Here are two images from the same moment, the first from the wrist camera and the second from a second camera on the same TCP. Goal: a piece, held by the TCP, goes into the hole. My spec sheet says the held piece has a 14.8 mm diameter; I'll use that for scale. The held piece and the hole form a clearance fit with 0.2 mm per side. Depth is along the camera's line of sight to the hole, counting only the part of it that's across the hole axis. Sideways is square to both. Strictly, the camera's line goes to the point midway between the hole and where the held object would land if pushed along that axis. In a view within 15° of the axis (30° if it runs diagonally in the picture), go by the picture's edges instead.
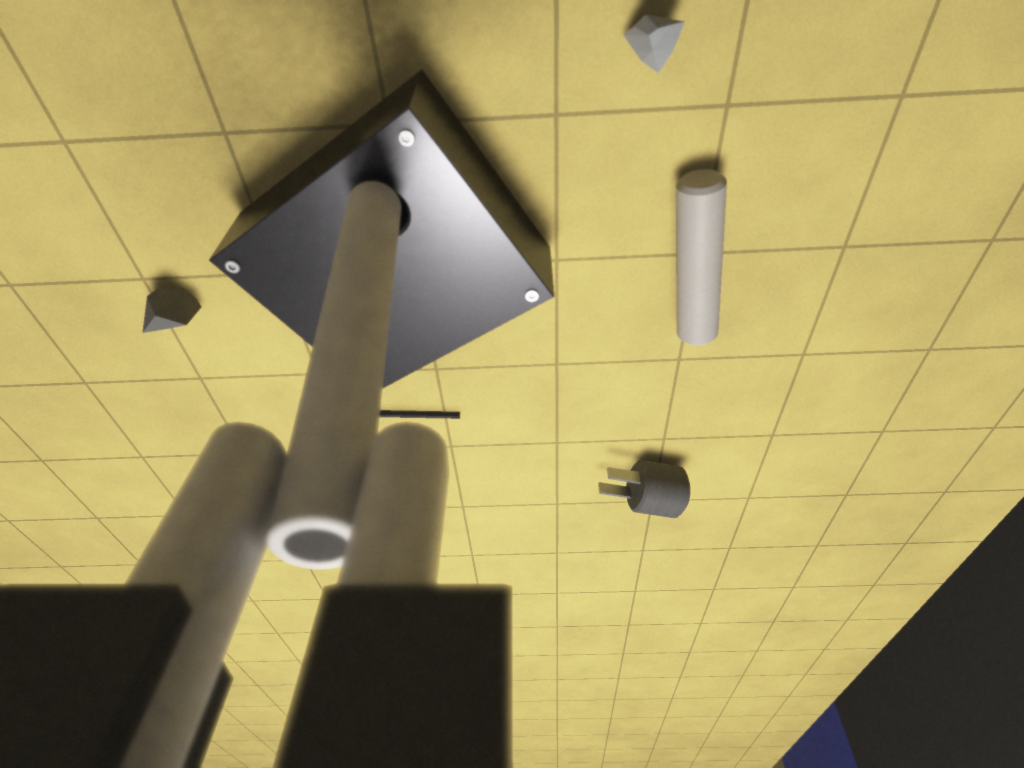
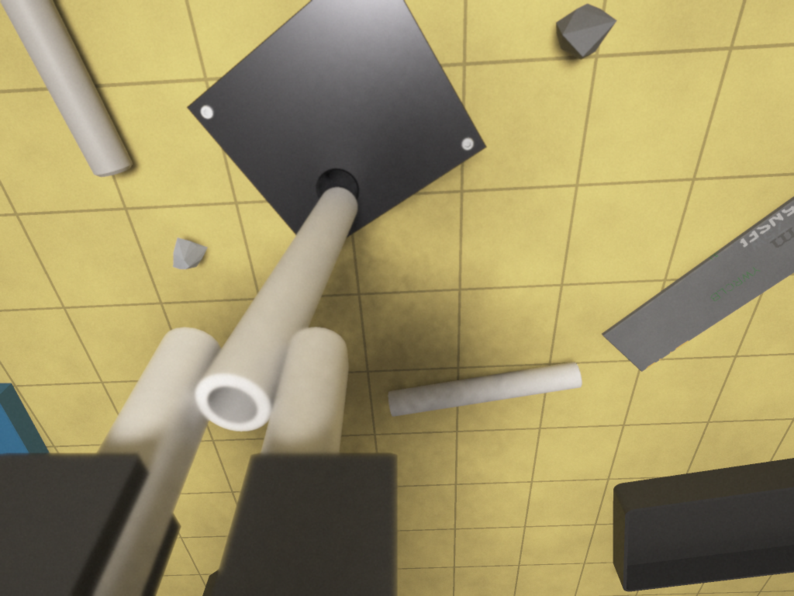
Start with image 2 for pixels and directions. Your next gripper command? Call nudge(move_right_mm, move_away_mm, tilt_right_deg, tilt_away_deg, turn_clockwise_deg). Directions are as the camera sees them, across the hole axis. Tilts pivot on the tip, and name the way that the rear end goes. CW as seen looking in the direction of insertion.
nudge(-2.3, -4.3, 4, -2, 0)
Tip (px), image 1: [374, 206]
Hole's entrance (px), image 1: [382, 213]
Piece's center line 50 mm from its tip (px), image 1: [356, 313]
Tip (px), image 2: [338, 205]
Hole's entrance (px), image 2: [337, 189]
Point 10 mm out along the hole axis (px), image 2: [334, 198]
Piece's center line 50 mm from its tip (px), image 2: [307, 264]
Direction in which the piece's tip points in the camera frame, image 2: [0.08, -0.52, 0.85]
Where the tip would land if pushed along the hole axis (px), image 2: [340, 201]
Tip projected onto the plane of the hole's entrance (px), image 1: [377, 198]

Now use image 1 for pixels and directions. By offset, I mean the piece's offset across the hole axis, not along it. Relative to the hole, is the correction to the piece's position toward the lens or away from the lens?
Away from the lens

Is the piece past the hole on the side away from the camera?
No
